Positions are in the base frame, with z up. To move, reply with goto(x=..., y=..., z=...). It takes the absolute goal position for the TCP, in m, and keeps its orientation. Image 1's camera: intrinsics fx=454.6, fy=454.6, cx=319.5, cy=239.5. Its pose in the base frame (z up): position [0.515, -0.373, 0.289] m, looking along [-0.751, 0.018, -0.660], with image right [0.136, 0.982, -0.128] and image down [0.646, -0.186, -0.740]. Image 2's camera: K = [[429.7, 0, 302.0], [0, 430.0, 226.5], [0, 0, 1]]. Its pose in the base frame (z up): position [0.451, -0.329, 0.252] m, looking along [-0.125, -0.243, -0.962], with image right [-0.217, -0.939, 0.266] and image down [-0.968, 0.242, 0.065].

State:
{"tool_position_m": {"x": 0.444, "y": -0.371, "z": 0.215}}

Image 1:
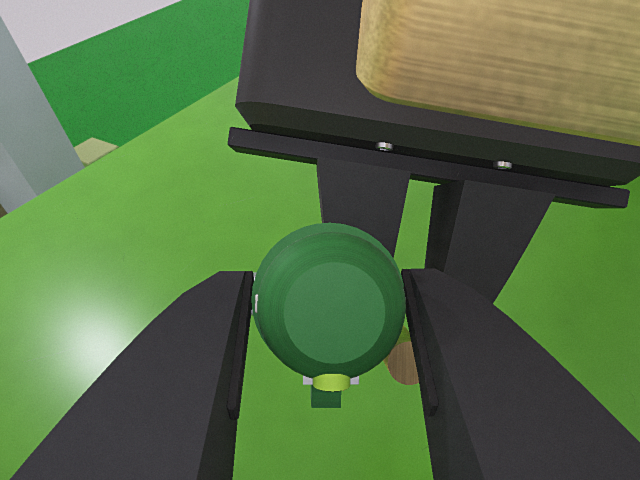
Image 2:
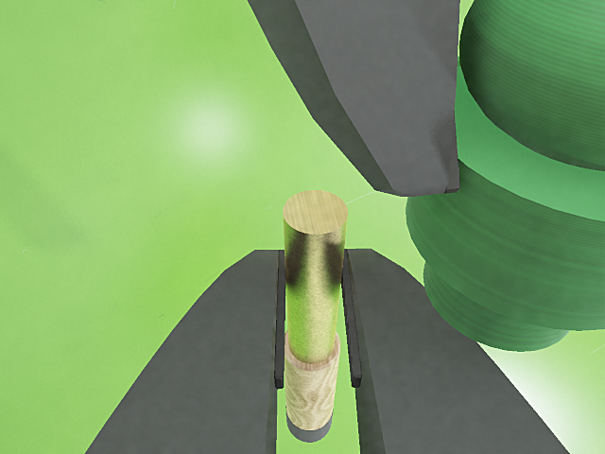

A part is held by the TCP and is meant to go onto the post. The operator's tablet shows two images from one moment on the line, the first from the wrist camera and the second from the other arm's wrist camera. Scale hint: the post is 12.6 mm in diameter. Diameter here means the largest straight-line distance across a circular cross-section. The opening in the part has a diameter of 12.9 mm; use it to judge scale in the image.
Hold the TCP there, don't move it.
goto(x=0.444, y=-0.371, z=0.215)
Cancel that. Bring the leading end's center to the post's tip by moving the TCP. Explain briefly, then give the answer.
Now at {"x": 0.444, "y": -0.371, "z": 0.215}
Move by {"x": 0.017, "y": 0.021, "z": -0.022}
x: 0.444 + 0.017 = 0.461
y: -0.371 + 0.021 = -0.350
z: 0.215 - 0.022 = 0.193
Final answer: goto(x=0.461, y=-0.350, z=0.193)
